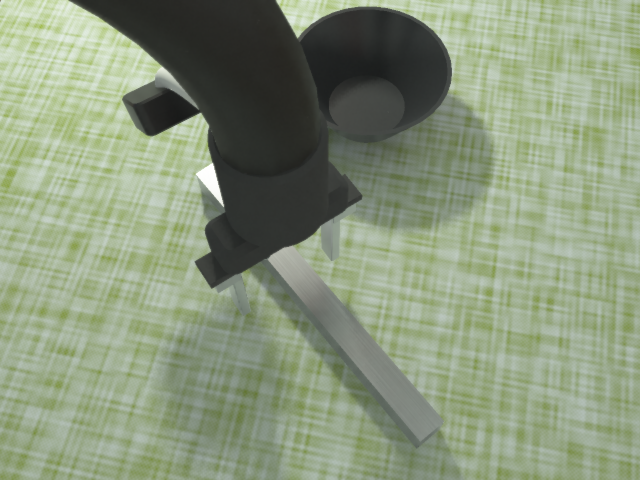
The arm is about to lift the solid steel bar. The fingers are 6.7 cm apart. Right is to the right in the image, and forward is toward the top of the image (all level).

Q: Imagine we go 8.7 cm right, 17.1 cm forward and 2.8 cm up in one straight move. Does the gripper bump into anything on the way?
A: Yes
